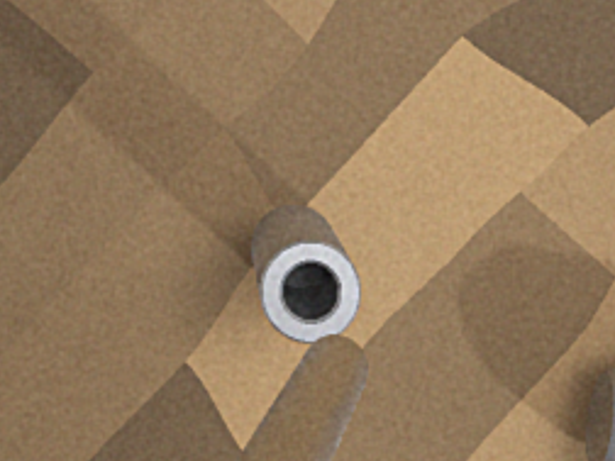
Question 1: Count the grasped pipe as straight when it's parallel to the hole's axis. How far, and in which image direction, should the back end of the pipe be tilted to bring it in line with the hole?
11° to the right
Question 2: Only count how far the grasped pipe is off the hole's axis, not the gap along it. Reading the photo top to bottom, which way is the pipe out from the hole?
Toward the bottom
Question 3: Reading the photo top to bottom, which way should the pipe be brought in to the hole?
Toward the top
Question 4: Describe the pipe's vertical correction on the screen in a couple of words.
Move it up
